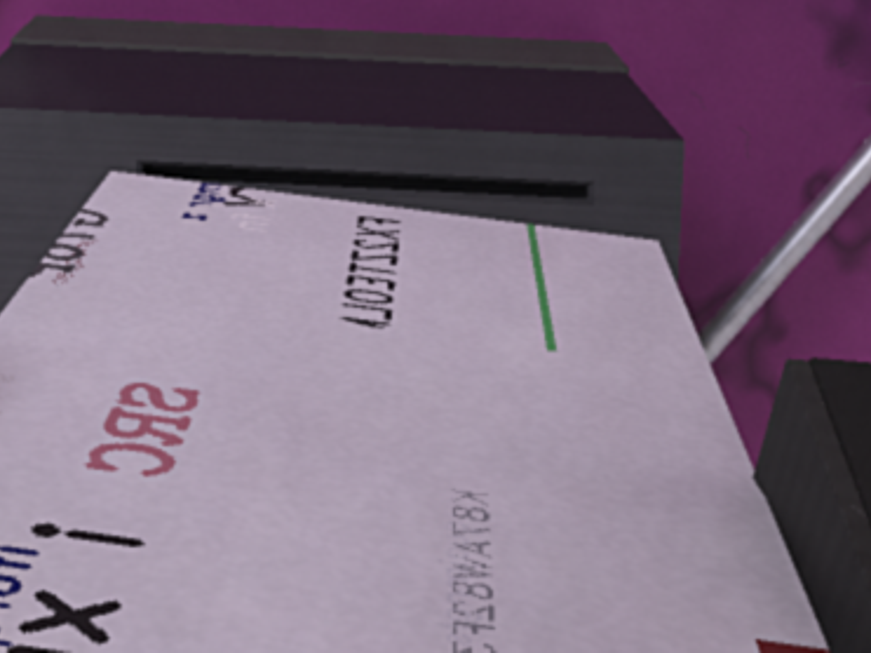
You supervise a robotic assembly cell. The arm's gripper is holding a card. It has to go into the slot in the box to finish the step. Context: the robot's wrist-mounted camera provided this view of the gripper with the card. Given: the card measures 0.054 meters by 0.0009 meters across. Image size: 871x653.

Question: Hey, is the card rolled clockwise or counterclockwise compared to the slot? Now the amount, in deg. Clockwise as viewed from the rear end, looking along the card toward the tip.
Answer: 3° clockwise
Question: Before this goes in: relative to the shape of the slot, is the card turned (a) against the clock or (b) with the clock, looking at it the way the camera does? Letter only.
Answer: b
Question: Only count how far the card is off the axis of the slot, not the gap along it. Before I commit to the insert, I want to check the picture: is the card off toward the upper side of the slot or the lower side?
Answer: It's off toward the upper side in the picture.
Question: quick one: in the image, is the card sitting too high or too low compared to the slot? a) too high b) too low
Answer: a
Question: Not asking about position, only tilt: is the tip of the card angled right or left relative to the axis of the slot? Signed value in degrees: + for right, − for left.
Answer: 4
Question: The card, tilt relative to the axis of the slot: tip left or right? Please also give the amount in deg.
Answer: 4° right
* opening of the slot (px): [364, 183]
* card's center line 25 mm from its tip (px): [368, 298]
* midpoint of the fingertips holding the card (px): [328, 416]
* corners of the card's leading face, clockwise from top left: [125, 172], [643, 238], [642, 247], [124, 181]
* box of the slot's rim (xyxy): [146, 166, 583, 200]
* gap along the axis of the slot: 37.9 mm
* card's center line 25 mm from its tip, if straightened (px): [389, 300]
